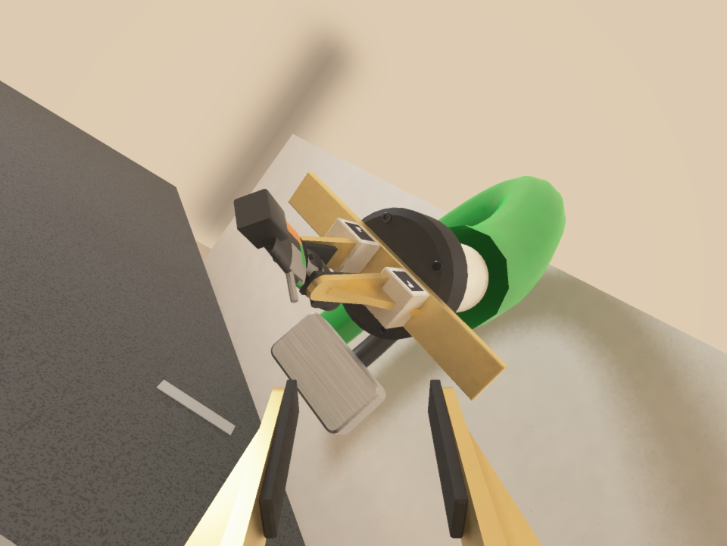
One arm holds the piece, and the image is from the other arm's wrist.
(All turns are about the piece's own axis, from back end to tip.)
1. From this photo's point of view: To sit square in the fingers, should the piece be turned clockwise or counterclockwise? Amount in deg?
counterclockwise, 25°
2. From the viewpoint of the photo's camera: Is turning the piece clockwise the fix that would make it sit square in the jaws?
no
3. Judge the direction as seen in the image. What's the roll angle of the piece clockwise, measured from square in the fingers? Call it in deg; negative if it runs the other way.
+25
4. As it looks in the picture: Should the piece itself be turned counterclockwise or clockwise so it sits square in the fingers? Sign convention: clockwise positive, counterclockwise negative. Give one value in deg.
-25
